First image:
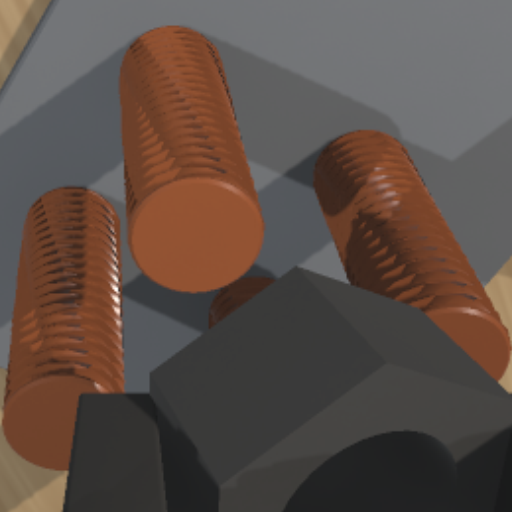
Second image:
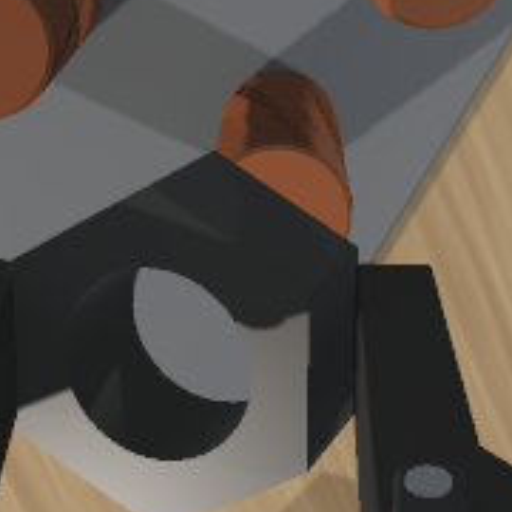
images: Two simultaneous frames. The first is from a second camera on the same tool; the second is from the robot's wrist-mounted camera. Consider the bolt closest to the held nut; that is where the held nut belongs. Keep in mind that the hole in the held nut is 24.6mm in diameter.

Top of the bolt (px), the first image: (196, 239)
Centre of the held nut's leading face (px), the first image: (283, 406)
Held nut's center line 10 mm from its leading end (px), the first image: (321, 456)
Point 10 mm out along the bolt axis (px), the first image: (201, 272)
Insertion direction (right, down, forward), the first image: [0.00, -0.45, 0.89]
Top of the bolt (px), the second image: (279, 216)
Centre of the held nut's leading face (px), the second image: (218, 314)
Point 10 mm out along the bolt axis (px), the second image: (279, 233)
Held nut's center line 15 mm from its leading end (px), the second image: (173, 351)
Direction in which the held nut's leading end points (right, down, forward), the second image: [0.31, -0.30, 0.90]
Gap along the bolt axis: 44.1 mm
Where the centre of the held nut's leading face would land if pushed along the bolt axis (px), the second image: (229, 226)
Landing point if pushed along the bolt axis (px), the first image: (243, 230)

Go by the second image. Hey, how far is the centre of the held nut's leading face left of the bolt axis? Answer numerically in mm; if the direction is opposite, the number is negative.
7.8

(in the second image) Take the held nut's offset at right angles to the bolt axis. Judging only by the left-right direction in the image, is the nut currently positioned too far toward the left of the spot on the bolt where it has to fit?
Yes
